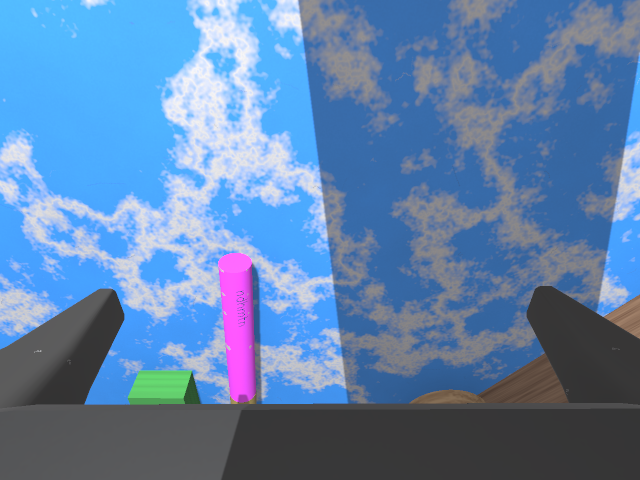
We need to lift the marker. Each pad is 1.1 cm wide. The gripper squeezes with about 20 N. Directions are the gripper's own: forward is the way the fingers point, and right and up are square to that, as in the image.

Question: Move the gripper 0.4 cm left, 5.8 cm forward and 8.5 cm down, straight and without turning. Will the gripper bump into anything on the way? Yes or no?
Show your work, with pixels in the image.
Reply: Path of the gripper's tip: [324, 302] to [317, 349]
Height above the table: 8.8 cm to 3.0 cm
Nothing is in the way.
Answer: No
